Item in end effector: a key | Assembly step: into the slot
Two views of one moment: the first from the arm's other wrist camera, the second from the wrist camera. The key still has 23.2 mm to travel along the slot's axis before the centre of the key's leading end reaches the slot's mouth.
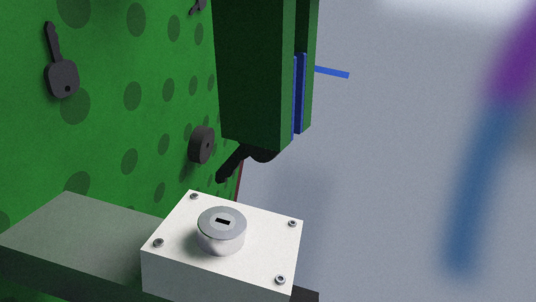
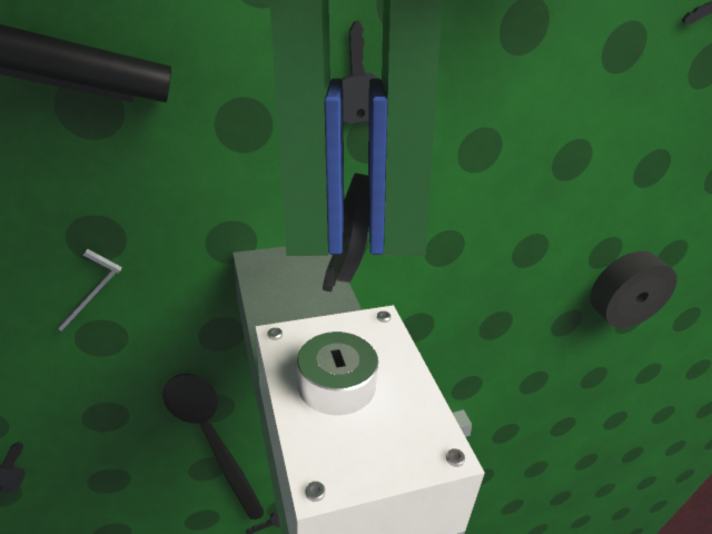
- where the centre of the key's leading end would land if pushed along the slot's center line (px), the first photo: x=213, y=223
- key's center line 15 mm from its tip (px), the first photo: x=238, y=158
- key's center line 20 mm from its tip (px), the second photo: x=341, y=251
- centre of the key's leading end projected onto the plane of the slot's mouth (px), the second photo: x=324, y=351
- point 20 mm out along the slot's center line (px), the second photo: x=341, y=303
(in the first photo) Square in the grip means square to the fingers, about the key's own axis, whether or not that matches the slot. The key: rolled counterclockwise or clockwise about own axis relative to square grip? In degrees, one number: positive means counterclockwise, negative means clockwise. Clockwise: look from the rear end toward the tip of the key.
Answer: -4
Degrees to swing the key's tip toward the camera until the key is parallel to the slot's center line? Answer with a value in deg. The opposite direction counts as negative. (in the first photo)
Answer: 7
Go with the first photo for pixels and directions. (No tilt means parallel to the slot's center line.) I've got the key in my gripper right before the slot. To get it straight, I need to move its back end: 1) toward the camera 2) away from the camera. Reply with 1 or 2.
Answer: 2
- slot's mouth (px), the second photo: x=338, y=358
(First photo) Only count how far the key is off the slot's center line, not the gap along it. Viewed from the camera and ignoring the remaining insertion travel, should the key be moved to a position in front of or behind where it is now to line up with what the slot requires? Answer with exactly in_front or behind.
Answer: behind
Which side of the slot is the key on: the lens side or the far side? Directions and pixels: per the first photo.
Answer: the lens side
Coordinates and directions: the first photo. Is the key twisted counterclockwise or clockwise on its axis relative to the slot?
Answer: clockwise
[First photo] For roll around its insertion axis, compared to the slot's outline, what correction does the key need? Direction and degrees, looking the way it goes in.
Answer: Counterclockwise 17°
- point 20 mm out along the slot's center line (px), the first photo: x=226, y=186
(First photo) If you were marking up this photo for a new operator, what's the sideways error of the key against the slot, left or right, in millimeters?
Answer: Left, 4.1 mm
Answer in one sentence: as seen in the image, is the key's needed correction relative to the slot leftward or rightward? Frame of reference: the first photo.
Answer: Its needed correction is rightward.
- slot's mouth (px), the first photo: x=222, y=221
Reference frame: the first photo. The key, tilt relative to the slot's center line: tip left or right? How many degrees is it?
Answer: 29° left
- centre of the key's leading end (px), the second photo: x=326, y=286
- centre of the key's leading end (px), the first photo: x=217, y=181
